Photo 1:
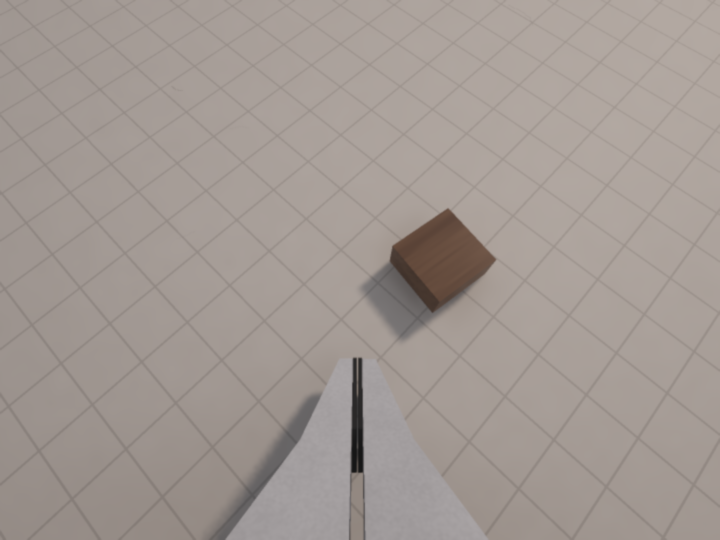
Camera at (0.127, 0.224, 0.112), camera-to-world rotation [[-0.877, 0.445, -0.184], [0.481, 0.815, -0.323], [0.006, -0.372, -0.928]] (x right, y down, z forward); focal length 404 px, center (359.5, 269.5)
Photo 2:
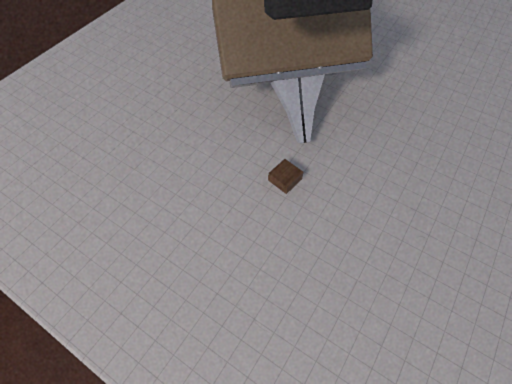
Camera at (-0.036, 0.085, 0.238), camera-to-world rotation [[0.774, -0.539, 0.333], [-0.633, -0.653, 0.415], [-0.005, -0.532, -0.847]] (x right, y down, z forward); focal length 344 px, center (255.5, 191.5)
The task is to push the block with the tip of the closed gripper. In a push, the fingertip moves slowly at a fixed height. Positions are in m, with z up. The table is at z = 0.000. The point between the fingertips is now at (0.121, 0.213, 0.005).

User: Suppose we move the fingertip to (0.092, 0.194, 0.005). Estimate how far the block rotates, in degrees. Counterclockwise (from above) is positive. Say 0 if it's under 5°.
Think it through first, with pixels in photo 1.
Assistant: The push goes from (357, 377) to (413, 267).
In photo 1, it goes mostly up.
The center of mass is at (440, 260).
The push's line passes left of the center of mass.
Pushing up, left of the center of mass, turns it clockwise.
Answer: -21
